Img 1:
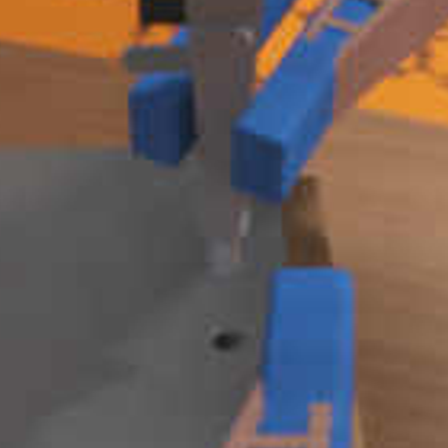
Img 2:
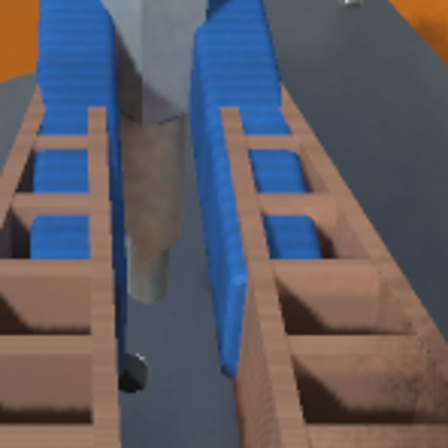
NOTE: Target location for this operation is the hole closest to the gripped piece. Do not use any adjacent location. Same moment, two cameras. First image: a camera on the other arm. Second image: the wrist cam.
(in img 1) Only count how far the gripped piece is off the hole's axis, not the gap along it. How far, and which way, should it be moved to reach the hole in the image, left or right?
0.7 mm right
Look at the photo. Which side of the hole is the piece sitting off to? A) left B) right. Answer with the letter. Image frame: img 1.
A
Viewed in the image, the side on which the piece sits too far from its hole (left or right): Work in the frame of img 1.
Left
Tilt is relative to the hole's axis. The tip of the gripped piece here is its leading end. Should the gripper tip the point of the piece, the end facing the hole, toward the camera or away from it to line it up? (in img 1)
Toward the camera
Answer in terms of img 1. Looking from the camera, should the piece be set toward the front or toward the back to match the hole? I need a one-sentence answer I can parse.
It should be set toward the back.
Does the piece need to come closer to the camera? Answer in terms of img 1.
No.
